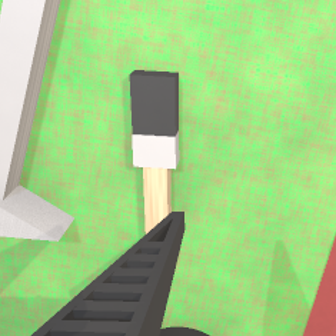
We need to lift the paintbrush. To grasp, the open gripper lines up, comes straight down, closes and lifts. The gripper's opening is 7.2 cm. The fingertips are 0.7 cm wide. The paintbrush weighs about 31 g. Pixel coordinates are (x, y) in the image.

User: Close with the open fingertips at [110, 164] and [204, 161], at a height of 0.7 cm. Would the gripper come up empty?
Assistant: No.
